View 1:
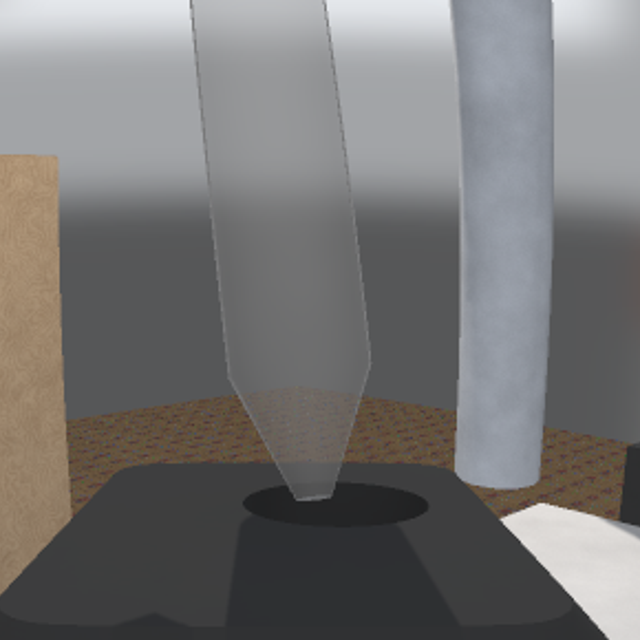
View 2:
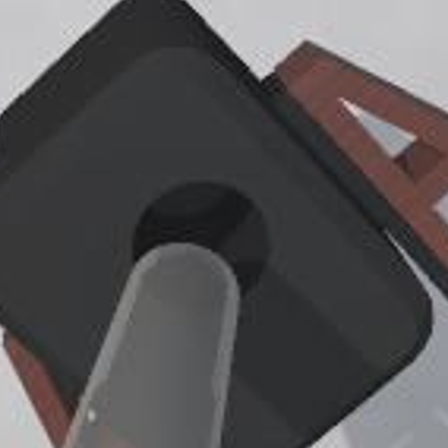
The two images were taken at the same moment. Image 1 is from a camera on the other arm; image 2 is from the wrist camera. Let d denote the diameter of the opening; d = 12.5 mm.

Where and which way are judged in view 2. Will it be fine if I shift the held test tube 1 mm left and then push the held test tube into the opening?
No. That move goes the wrong way. Tilt the held test tube's tail end 9 degrees right and 3 degrees away from the camera, pivoting on its tip. Move the held test tube 1 mm right. Then slide it straight in.

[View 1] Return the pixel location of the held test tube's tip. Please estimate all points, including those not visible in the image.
[313, 498]

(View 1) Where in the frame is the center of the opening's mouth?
[336, 502]

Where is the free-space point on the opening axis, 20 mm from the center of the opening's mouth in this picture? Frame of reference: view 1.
[338, 198]

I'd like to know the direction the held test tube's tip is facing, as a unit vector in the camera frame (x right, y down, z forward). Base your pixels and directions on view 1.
[0.11, 0.98, 0.15]

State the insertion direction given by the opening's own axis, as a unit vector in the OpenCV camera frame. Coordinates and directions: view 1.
[0.00, 0.96, 0.27]

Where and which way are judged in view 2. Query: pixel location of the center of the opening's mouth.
[201, 247]

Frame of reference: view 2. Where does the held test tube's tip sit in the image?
[191, 262]

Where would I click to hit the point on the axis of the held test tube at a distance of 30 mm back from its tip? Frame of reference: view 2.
[152, 413]

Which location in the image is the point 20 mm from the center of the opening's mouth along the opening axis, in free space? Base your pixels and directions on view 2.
[224, 340]

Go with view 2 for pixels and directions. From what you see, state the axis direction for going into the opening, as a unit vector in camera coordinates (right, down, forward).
[0.02, -0.31, 0.95]

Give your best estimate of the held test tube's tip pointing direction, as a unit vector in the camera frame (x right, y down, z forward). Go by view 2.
[0.18, -0.29, 0.94]

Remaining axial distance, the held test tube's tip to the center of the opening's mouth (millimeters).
0 mm

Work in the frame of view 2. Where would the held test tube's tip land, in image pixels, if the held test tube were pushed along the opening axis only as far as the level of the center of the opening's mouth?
[190, 261]

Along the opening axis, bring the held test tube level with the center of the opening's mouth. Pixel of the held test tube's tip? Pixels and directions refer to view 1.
[313, 503]
